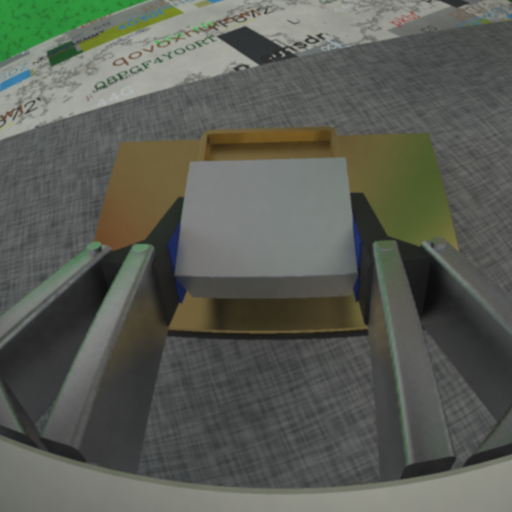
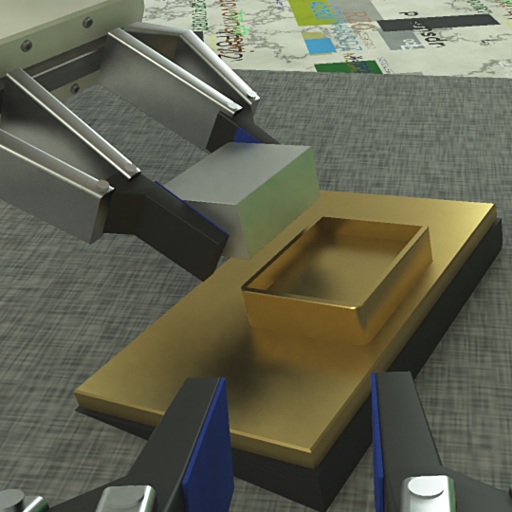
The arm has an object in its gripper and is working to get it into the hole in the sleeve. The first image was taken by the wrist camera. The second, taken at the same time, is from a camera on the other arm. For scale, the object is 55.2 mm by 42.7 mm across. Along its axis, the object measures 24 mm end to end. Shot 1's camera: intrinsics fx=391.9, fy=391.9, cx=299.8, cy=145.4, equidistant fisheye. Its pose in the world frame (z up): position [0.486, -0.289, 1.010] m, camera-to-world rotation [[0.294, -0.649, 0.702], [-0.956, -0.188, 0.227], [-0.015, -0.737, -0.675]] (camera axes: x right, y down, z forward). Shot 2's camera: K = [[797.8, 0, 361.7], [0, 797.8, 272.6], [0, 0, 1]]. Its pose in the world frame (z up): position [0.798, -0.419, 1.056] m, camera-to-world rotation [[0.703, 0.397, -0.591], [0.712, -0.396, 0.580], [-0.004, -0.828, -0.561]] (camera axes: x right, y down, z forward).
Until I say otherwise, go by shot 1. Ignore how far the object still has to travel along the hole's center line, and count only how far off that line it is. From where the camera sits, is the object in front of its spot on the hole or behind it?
in front
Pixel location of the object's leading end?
(270,243)
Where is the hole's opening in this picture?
(267,172)
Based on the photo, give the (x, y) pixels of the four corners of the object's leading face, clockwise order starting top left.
(203,195), (340,192), (350,295), (193,297)
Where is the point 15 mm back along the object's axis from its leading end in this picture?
(267,225)
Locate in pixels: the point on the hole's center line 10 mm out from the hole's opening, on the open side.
(265,159)
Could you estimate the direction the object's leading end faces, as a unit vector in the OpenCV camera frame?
[0.01, 0.62, 0.78]
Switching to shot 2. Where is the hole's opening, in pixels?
(337,255)
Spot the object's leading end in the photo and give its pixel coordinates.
(244,222)
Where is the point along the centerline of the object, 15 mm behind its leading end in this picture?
(236,189)
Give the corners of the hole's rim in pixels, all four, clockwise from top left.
(246,287), (322,216), (422,226), (356,303)
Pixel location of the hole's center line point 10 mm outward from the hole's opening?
(333,233)
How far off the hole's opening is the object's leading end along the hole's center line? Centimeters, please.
1.27 cm
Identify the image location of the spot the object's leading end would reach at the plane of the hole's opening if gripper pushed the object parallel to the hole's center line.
(251,249)
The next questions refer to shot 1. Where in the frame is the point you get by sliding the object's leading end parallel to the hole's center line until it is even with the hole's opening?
(273,256)
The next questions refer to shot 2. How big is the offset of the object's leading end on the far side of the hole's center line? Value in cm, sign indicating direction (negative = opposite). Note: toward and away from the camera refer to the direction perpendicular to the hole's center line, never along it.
2.21
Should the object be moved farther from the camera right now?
No
